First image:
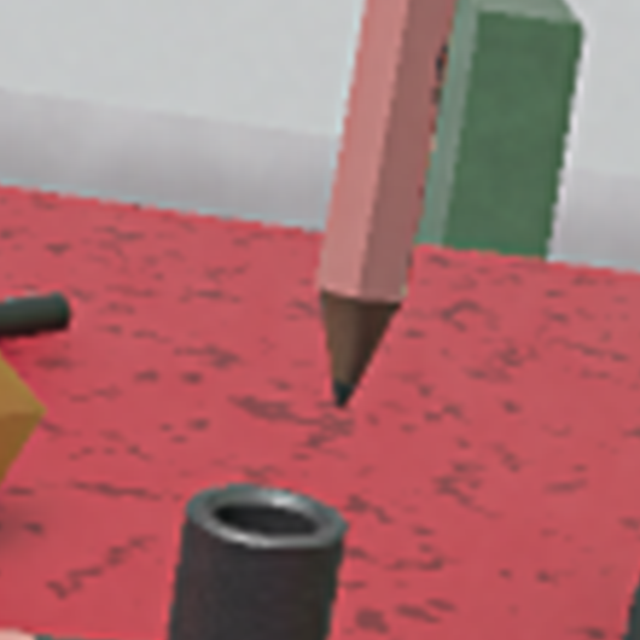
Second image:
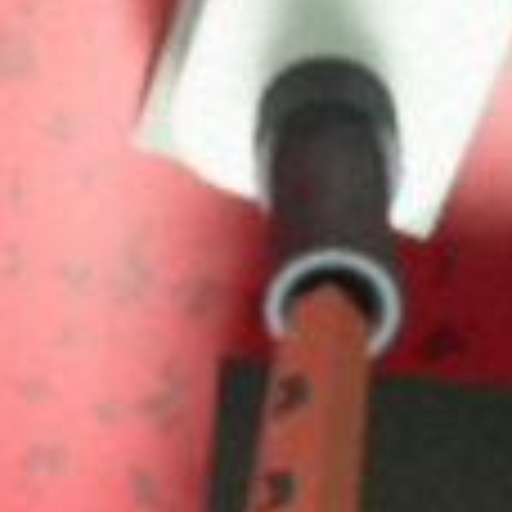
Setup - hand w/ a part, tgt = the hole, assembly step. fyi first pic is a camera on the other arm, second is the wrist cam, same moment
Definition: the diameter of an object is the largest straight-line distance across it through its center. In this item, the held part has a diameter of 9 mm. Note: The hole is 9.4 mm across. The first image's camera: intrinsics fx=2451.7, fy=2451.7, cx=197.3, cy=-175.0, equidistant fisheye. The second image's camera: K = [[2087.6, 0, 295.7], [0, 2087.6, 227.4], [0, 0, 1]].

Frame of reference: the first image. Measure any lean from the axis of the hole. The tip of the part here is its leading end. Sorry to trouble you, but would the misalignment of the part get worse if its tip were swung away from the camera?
No
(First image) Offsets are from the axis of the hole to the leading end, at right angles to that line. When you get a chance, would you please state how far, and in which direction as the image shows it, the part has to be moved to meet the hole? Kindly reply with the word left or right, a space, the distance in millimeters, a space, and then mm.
left 4.9 mm
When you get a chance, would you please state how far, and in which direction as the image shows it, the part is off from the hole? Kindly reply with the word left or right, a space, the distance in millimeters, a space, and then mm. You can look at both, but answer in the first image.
right 4.9 mm
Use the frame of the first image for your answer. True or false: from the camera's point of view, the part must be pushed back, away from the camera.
False
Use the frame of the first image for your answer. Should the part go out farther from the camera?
No
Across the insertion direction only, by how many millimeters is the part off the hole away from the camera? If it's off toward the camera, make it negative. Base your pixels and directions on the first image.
+5.4 mm
